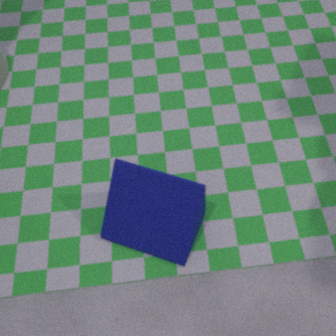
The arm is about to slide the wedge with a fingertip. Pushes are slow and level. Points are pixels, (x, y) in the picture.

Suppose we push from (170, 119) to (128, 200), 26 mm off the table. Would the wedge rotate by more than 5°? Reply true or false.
true
